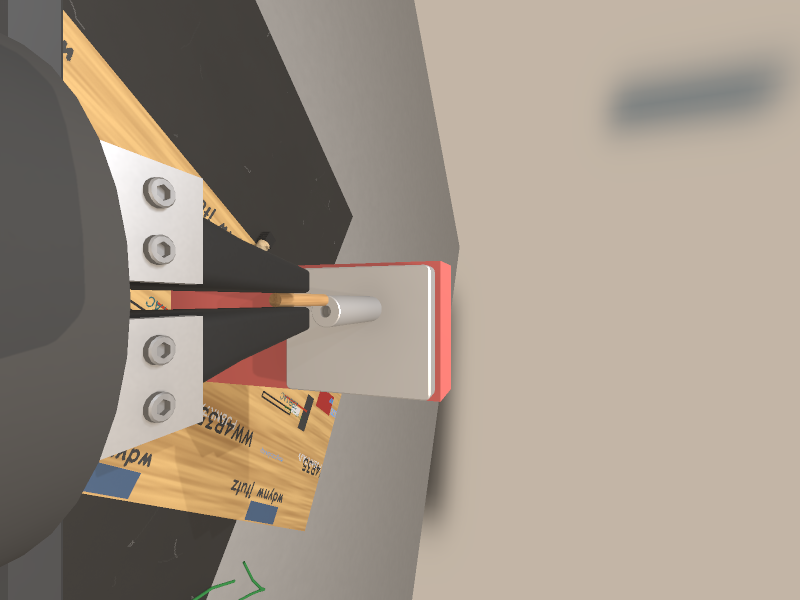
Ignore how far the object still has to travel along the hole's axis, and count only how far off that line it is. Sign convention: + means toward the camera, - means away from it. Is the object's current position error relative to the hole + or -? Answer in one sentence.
The error is +.
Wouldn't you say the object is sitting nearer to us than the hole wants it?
Yes
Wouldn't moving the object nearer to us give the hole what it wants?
No
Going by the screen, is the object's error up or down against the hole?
The error is up on the screen.
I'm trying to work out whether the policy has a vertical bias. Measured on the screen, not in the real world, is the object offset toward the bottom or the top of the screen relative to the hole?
Top
